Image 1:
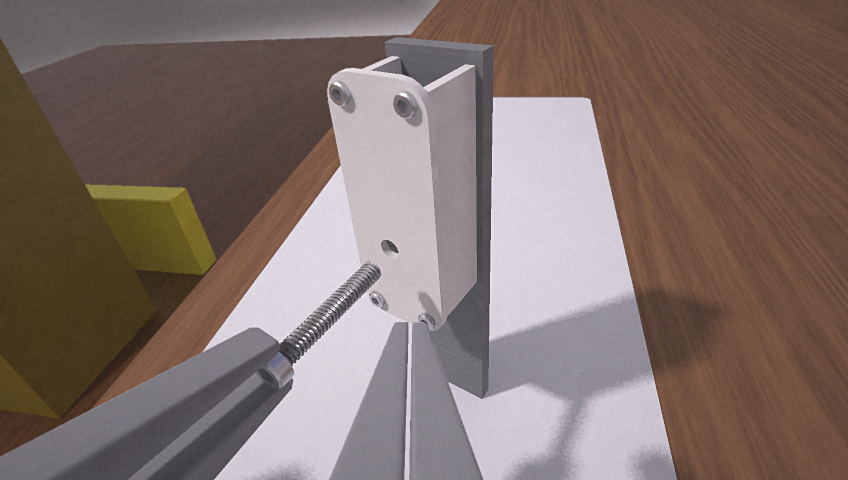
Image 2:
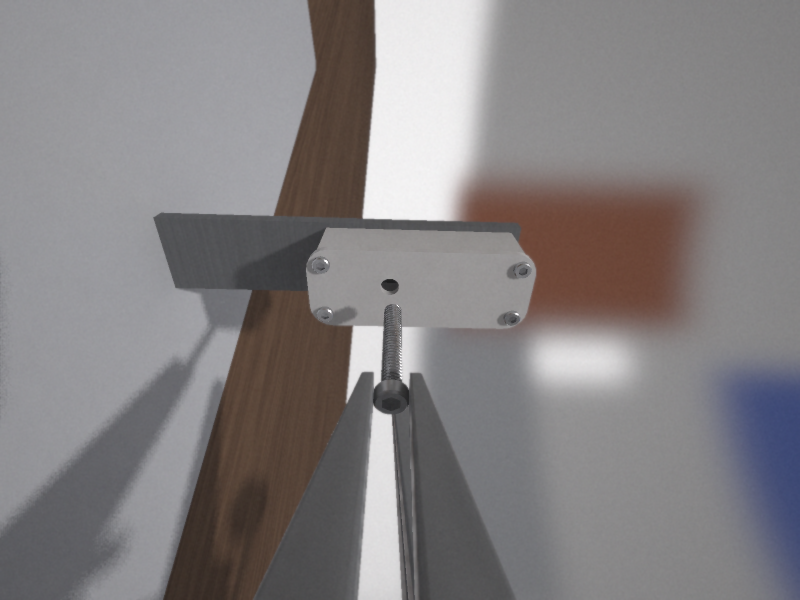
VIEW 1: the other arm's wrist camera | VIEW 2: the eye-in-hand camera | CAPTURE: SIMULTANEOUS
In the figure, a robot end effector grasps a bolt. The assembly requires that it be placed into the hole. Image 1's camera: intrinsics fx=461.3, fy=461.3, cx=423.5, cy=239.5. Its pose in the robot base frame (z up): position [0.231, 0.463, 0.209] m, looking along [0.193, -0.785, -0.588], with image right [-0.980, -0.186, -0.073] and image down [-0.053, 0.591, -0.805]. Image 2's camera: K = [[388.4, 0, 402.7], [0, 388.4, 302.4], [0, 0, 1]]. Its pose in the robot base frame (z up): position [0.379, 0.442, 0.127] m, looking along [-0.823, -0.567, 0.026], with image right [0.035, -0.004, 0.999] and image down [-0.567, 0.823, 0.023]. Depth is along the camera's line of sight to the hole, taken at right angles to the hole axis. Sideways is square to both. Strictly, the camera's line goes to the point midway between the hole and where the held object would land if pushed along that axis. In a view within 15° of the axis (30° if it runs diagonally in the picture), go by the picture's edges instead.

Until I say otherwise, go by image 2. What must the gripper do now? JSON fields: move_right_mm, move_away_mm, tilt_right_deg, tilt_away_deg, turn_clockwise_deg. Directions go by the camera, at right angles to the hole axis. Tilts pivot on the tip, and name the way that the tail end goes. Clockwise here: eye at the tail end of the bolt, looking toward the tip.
{"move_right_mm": -1.3, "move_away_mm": -2.9, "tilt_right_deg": 0, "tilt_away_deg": -3, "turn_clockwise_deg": 0}
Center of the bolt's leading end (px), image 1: (373,269)
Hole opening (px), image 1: (389,249)
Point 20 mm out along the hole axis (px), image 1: (344,288)
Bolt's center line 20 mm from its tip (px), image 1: (326,315)
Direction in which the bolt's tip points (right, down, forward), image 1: [0.52, -0.53, 0.67]
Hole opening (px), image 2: (389,286)
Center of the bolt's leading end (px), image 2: (392,310)
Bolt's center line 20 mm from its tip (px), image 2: (392,349)
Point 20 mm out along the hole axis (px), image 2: (388,318)
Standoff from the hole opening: 10.9 mm
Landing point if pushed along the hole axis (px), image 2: (393,294)
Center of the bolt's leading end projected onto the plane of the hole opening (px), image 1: (397,248)
